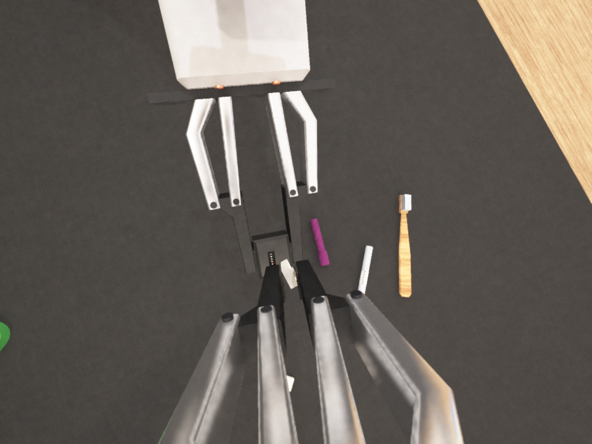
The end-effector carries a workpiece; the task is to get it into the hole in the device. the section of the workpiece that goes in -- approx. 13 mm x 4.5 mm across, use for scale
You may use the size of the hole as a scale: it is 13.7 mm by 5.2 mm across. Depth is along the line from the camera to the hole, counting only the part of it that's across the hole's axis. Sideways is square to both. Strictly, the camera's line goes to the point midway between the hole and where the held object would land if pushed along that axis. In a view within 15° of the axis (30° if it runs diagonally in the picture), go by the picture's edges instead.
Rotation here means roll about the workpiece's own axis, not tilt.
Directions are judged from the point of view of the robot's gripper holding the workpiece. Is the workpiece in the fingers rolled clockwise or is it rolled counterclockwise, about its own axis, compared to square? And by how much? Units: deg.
Counterclockwise, 18 degrees
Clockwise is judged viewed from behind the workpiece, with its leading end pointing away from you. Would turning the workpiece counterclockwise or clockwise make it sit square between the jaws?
Clockwise
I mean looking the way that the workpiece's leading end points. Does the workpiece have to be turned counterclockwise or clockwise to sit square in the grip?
Clockwise
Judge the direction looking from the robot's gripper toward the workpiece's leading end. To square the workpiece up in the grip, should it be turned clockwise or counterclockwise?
Clockwise
